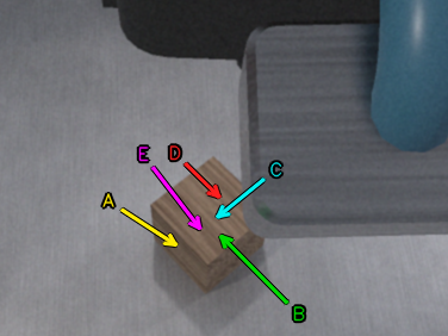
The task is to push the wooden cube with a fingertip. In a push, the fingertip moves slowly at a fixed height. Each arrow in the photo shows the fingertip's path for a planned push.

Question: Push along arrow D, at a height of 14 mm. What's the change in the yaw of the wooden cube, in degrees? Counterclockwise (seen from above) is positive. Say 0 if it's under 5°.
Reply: -25
